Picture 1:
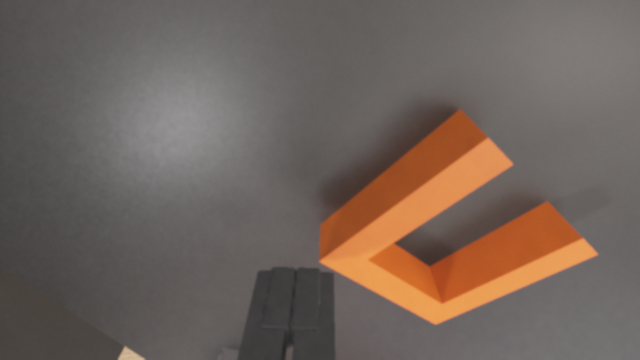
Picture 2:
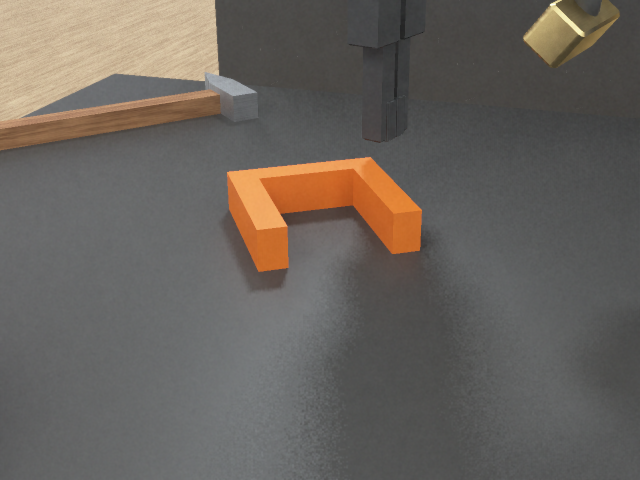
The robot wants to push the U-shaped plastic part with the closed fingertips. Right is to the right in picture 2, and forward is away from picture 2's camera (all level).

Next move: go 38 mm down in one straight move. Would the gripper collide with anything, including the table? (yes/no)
yes
